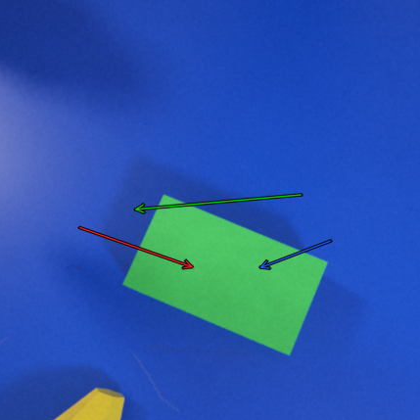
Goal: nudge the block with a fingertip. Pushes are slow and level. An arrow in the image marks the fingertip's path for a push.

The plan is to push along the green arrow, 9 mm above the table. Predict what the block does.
It slides, and turns counterclockwise by about 10° (seen from above).
